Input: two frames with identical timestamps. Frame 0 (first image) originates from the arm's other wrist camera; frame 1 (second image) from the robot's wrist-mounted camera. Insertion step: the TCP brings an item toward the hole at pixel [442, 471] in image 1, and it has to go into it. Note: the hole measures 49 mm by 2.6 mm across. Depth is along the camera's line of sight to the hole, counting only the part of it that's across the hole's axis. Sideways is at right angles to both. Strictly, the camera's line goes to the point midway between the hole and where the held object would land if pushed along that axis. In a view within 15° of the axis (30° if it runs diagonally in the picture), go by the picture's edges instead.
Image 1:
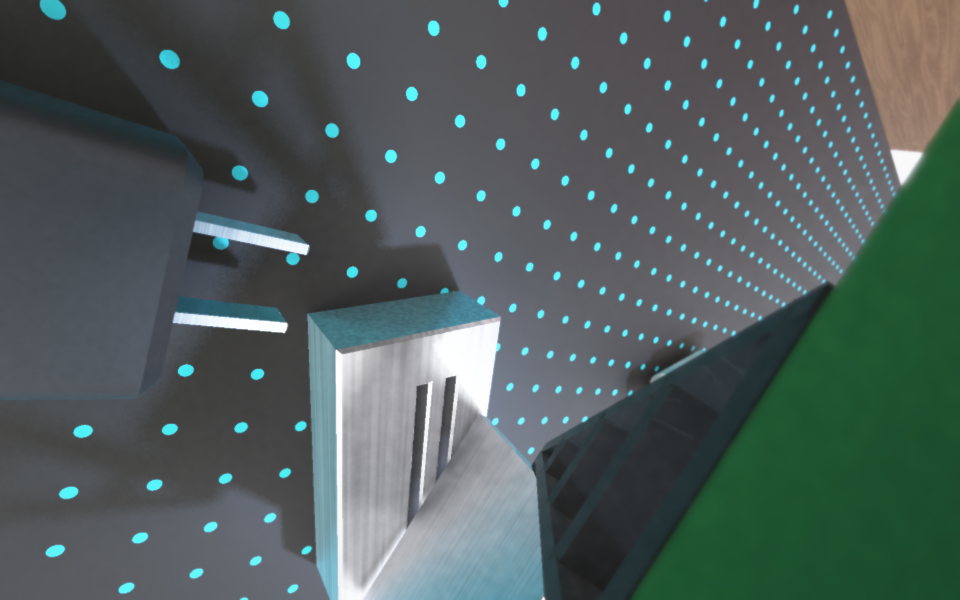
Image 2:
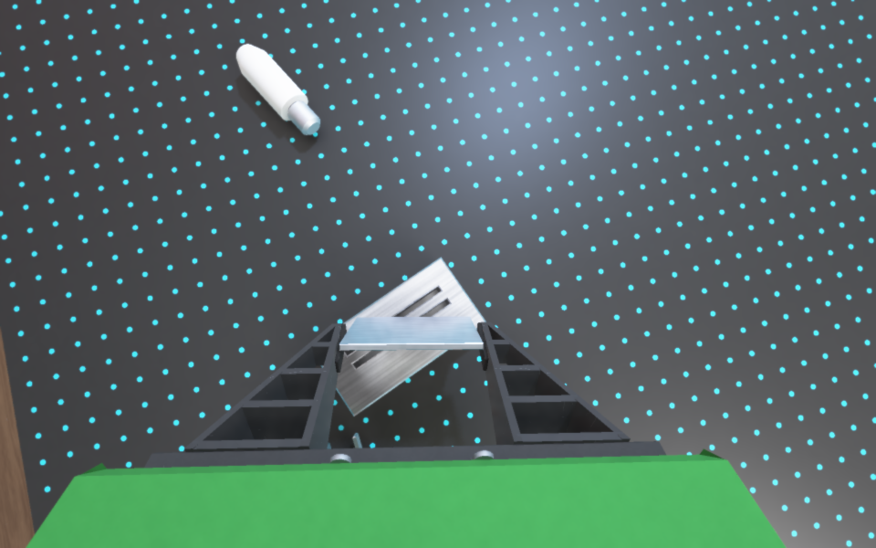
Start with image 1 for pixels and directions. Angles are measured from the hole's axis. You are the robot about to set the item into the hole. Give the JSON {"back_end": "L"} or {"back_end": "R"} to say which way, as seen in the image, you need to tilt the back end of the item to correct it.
{"back_end": "R"}

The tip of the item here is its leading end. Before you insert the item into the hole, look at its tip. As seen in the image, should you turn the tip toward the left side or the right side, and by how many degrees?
The left side, 5.7 degrees

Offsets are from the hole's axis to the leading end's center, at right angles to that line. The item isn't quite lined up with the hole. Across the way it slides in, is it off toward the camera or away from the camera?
away

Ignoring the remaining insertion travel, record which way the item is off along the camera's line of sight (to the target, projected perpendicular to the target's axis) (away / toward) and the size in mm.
Away, 4.3 mm

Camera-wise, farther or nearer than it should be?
Farther

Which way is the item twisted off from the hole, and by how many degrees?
Clockwise, 34.1°

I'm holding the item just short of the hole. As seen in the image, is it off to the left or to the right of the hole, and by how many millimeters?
To the left, 7.7 mm

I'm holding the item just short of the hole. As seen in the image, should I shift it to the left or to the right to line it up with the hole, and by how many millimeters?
To the right, 7.7 mm

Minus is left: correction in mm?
7.7 mm

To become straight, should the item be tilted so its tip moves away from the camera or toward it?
It should be tilted so its tip moves toward the camera.

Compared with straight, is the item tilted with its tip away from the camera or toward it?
It's tilted with its tip away from the camera.
